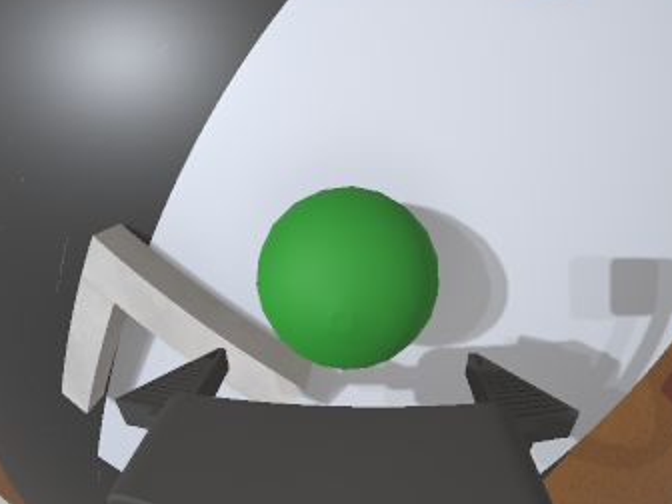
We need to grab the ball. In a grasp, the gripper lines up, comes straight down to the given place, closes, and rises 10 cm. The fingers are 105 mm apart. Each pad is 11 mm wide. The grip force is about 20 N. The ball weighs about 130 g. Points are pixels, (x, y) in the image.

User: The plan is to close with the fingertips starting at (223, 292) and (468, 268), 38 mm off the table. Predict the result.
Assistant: It's held firmly, and lifts cleanly.
